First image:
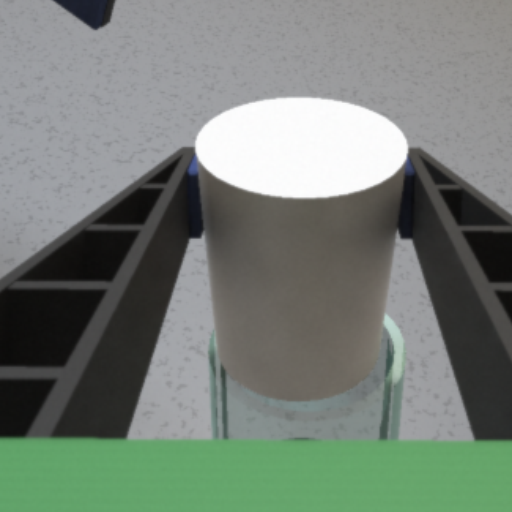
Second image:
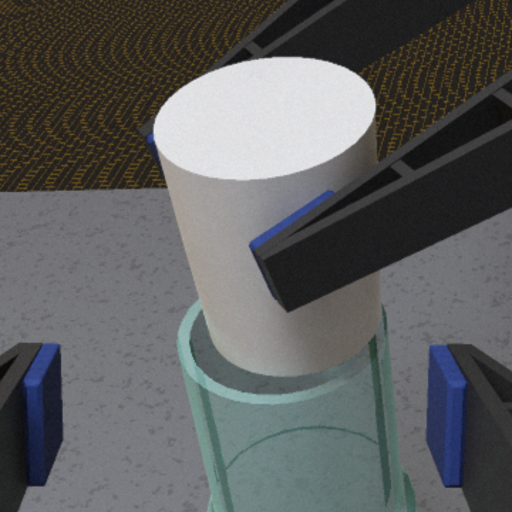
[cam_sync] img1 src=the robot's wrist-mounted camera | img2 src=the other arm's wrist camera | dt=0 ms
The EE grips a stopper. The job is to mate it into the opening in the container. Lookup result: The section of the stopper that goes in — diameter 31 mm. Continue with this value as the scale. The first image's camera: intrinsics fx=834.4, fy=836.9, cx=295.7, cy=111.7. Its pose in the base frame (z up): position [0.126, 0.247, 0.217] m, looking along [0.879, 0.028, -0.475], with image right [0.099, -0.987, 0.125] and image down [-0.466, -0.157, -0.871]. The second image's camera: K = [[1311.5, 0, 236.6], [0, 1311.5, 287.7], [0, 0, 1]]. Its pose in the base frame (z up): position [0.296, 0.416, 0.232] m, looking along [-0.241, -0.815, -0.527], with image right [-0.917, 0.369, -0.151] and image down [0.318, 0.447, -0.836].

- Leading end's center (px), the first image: [298, 340]
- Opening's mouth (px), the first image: [307, 345]
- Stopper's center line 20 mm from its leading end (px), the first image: [299, 246]
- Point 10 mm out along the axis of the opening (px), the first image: [308, 301]
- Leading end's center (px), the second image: [294, 316]
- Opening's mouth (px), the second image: [281, 329]
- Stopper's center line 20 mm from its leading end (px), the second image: [279, 220]
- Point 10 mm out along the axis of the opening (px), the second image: [273, 283]
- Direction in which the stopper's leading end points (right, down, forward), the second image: [0.14, 0.76, 0.63]
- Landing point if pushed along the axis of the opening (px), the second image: [296, 329]
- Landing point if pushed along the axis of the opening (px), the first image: [298, 353]
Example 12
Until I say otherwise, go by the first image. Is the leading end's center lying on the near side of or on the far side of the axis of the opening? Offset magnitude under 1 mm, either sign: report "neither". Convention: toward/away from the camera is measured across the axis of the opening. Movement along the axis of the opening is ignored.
Near side
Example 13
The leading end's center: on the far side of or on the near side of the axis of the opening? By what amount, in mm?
2.1 mm to the near side
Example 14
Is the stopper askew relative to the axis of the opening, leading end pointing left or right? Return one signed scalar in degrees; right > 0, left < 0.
0
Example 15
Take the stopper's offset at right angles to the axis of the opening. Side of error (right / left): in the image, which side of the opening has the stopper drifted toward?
Left
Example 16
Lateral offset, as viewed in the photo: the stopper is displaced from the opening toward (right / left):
Left
